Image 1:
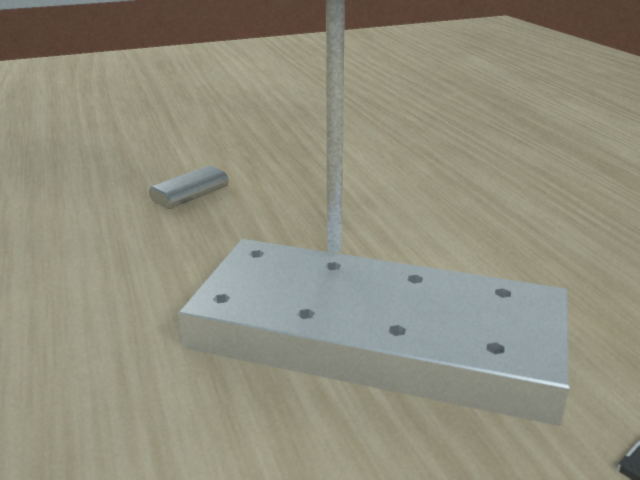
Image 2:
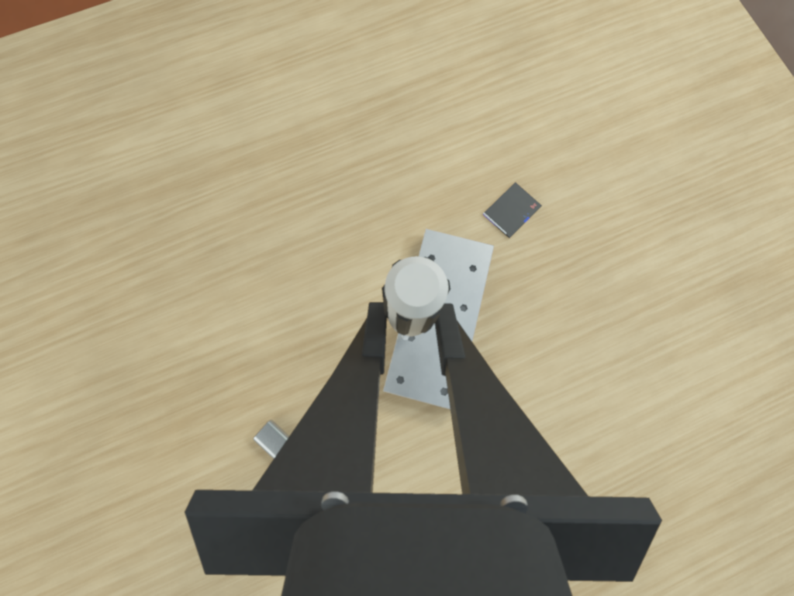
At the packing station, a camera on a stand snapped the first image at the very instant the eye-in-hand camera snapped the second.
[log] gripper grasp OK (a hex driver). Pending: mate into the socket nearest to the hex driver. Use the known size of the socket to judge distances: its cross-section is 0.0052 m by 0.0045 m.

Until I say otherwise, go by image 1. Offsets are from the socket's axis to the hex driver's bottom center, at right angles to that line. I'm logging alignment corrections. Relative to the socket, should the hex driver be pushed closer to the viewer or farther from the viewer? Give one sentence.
It should be pushed closer to the viewer.
